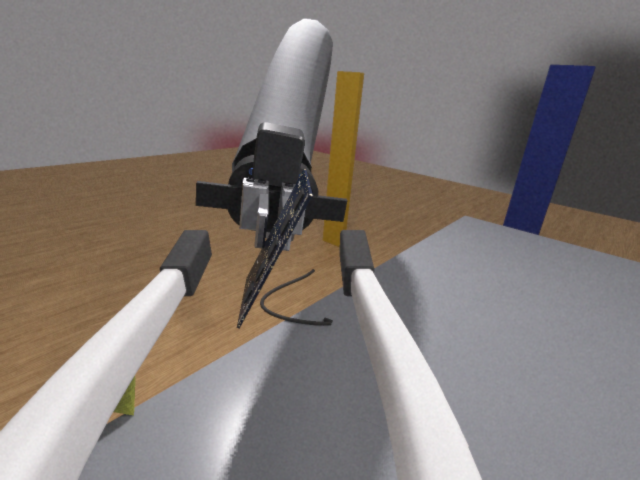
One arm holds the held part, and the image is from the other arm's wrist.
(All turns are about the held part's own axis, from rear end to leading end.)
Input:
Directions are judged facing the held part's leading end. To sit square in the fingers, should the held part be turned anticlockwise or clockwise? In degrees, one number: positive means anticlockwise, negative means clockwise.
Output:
20
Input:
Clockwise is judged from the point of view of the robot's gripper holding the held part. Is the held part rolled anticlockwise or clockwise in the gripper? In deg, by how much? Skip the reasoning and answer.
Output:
20° anticlockwise
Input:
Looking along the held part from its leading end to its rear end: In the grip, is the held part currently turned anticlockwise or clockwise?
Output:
Clockwise
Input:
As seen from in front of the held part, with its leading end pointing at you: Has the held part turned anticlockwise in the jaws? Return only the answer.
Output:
No
